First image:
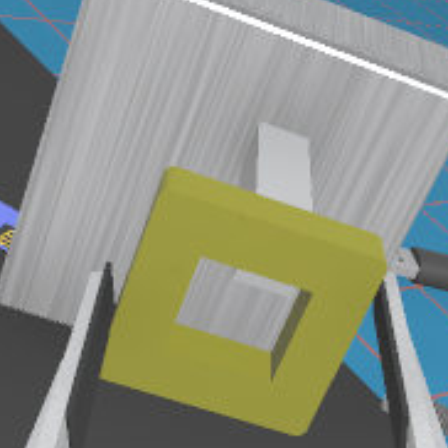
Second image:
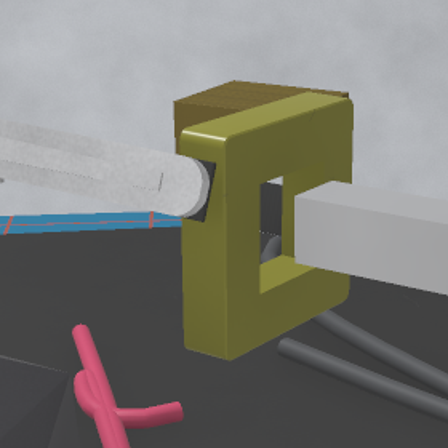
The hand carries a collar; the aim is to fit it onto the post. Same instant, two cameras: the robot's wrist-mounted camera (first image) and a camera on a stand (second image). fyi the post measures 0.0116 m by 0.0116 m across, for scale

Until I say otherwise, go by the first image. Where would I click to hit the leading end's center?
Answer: (238, 293)
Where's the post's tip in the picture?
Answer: (273, 263)
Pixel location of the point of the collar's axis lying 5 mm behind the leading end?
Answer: (238, 308)
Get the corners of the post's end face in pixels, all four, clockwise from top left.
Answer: (255, 227), (314, 248), (291, 298), (232, 278)
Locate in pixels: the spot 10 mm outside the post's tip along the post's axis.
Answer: (273, 292)
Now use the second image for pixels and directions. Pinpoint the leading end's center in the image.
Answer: (292, 226)
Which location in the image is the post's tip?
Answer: (313, 221)
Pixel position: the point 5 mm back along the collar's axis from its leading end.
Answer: (269, 221)
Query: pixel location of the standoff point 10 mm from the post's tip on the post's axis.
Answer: (266, 212)
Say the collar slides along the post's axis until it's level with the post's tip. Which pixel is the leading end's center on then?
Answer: (330, 233)
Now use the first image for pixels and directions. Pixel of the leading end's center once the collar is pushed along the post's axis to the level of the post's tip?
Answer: (240, 270)
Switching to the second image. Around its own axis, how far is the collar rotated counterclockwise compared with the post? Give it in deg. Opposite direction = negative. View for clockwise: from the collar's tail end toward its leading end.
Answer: 1
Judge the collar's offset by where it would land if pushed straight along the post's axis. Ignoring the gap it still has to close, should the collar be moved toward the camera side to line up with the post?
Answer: Yes
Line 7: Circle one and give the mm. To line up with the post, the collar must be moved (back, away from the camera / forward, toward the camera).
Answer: Forward, toward the camera, 6.1 mm
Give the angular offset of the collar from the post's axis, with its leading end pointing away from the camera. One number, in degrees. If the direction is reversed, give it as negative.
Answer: 0
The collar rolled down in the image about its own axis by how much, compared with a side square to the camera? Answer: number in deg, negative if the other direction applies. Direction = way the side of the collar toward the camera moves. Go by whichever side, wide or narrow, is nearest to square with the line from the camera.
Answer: 21
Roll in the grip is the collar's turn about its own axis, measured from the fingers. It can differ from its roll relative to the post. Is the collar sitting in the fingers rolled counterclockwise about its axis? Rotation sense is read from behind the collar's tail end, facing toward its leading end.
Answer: No
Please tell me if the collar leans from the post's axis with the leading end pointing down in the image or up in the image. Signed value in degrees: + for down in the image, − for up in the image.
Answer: 1
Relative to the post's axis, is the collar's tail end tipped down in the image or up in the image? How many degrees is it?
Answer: Up, 1°
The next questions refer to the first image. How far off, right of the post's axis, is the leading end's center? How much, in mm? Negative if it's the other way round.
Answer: -6.1
